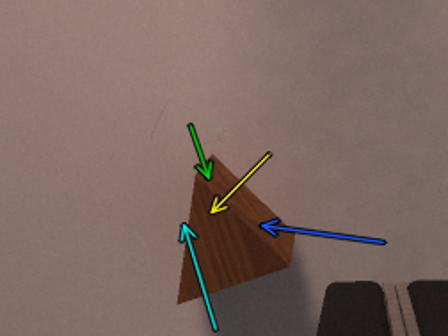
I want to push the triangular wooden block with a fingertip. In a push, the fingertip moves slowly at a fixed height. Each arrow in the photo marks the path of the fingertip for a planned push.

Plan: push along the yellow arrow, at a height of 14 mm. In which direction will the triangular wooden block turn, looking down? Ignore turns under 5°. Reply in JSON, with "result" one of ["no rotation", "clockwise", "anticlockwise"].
{"result": "anticlockwise"}
